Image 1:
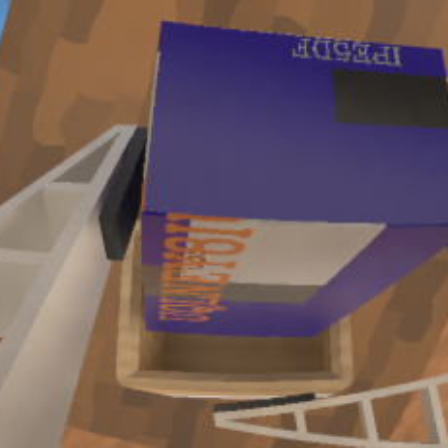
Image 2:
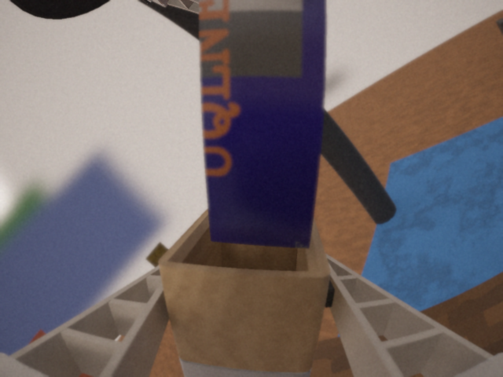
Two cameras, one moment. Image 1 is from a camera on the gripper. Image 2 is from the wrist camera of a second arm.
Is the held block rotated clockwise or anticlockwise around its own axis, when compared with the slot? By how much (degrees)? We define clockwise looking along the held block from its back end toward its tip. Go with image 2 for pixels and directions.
0 degrees
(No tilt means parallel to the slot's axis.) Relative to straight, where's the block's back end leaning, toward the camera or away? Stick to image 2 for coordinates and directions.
It's leaning toward the camera.
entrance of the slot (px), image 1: [232, 305]
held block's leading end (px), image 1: [230, 283]
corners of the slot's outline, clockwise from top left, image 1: [142, 238], [325, 238], [332, 370], [136, 368]
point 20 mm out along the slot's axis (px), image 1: [223, 287]
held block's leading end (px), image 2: [265, 210]
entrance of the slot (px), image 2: [252, 229]
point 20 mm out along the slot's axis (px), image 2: [252, 161]
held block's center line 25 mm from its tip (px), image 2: [267, 122]
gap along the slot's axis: 6.0 mm
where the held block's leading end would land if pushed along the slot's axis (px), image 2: [265, 230]
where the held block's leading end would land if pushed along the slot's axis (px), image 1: [232, 289]
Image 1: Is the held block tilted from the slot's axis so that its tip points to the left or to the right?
left
